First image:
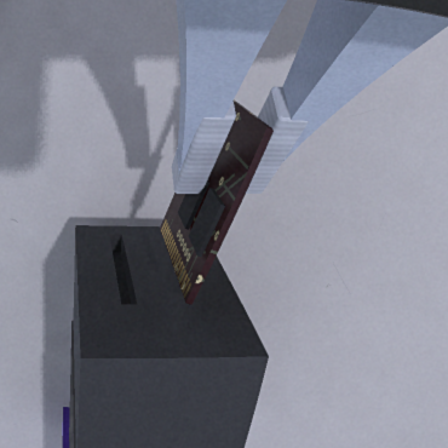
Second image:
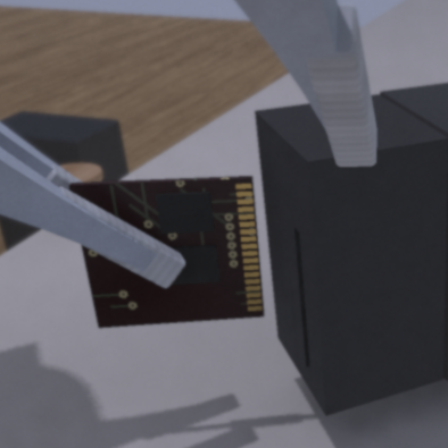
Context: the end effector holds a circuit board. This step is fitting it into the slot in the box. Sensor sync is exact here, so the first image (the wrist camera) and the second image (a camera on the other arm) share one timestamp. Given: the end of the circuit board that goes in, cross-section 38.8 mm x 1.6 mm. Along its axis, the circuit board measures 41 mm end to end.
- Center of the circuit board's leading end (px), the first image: [173, 262]
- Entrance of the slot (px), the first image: [121, 265]
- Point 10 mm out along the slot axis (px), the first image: [123, 230]
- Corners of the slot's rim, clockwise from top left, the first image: [109, 234], [121, 234], [137, 304], [121, 304]
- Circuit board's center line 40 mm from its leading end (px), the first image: [240, 110]
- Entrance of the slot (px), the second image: [302, 303]
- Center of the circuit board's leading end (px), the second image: [258, 249]
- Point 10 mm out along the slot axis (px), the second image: [263, 313]
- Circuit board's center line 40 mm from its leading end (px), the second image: [88, 258]
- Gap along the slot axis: 6.7 mm
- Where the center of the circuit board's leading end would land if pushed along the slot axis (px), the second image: [284, 243]
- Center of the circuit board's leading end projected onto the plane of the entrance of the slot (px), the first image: [171, 286]
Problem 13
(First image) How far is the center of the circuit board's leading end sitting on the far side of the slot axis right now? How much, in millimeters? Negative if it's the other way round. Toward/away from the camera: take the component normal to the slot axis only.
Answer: -9.4
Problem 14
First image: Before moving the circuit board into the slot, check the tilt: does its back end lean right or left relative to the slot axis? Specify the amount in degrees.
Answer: Right, 17 deg
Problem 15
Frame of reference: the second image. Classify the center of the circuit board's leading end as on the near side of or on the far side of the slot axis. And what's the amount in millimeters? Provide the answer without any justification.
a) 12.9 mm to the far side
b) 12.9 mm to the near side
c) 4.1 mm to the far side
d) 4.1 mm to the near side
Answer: c
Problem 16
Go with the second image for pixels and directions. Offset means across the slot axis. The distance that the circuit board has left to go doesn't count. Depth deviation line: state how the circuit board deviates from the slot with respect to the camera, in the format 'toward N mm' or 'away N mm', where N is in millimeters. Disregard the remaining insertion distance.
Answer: away 4.1 mm
